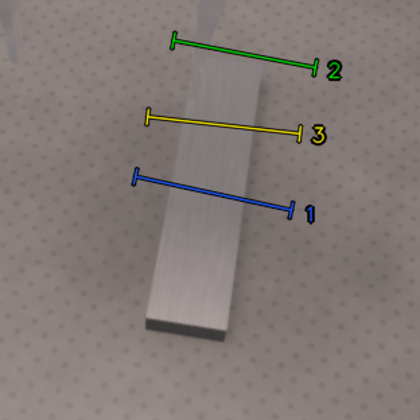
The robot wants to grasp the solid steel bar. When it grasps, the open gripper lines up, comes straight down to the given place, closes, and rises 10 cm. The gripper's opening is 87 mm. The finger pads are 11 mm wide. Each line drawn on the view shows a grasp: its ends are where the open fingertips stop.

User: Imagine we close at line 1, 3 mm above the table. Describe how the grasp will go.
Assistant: It's held firmly, and lifts cleanly.
